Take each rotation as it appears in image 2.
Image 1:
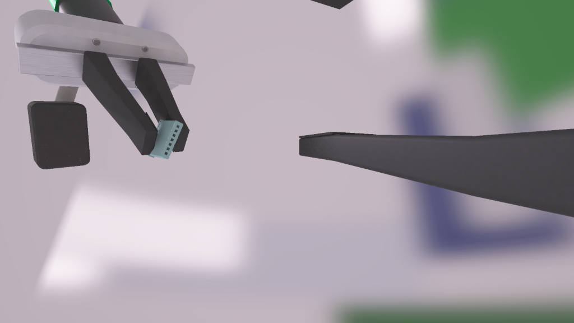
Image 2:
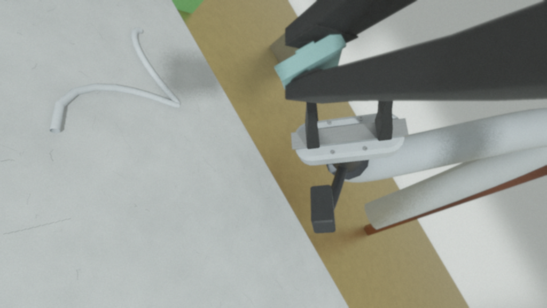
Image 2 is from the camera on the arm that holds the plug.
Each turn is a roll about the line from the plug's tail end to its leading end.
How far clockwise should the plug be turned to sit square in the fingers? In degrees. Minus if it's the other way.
28
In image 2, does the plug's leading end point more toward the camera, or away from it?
Away
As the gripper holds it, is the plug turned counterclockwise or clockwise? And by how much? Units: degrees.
28° counterclockwise
